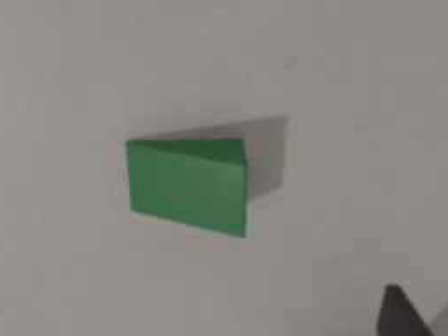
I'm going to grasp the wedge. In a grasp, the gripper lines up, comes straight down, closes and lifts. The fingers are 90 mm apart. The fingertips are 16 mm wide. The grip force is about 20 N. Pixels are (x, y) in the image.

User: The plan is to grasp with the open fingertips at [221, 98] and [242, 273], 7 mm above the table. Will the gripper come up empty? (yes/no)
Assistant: no
